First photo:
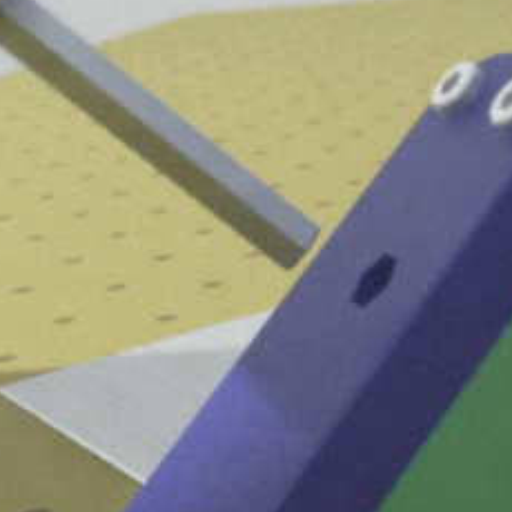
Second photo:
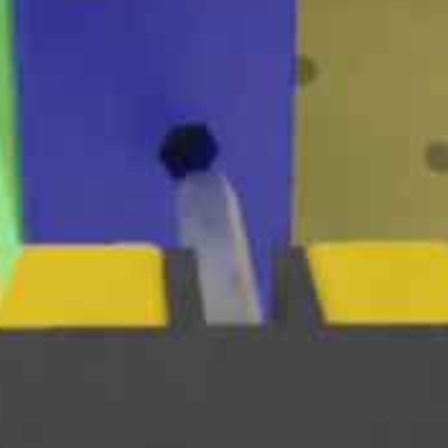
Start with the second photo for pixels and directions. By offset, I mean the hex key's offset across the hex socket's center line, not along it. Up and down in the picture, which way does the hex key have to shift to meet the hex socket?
Up

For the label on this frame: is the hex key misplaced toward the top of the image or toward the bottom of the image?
Bottom

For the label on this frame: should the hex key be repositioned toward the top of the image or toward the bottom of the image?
Top

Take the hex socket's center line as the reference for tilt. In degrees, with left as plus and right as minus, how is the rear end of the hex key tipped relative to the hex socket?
+9°

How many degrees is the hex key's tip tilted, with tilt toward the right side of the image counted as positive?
9°

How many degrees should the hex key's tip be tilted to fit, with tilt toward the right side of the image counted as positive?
-9°
